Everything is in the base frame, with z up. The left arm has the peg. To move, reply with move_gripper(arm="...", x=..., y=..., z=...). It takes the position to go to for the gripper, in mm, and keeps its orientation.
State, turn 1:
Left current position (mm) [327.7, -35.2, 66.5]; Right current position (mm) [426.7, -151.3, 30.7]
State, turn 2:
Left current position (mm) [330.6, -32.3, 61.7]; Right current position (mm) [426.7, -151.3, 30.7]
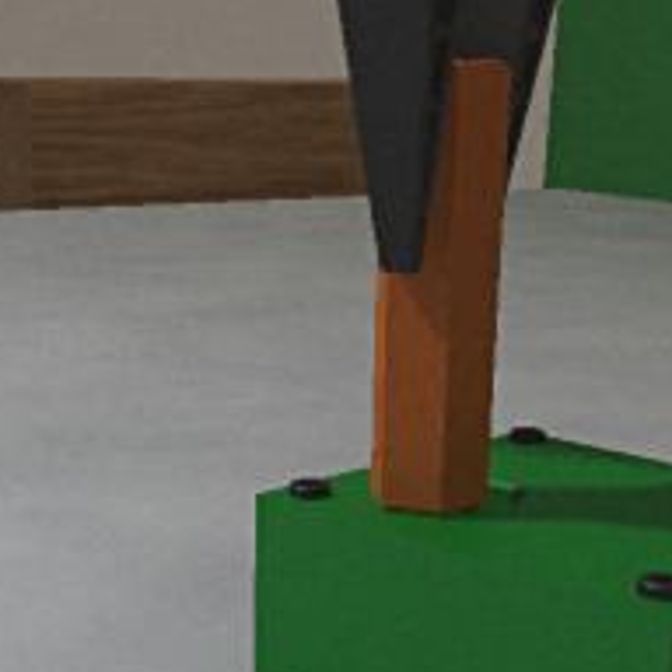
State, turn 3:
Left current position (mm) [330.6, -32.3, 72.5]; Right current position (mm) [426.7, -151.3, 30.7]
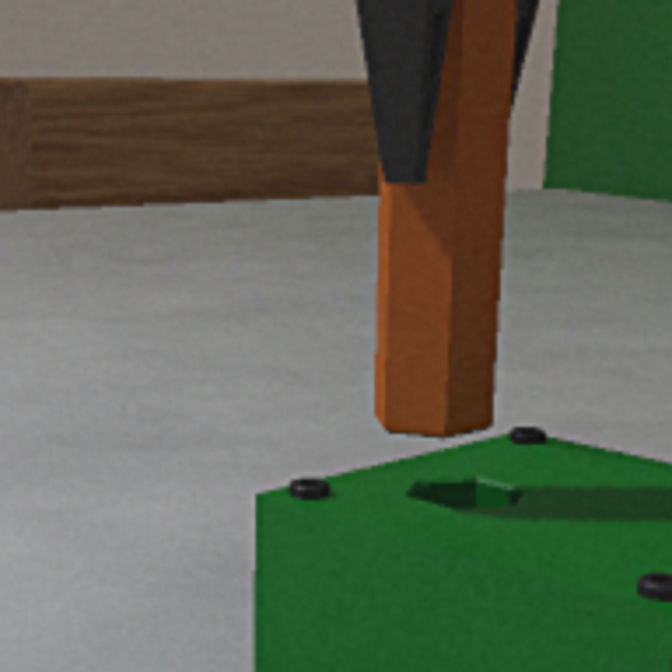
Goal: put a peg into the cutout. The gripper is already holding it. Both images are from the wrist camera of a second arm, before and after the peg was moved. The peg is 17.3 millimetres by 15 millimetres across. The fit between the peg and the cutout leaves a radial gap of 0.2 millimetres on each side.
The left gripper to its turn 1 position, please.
move_gripper(arm="left", x=327.7, y=-35.2, z=66.5)
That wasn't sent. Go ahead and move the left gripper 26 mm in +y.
move_gripper(arm="left", x=330.6, y=-6.3, z=72.5)
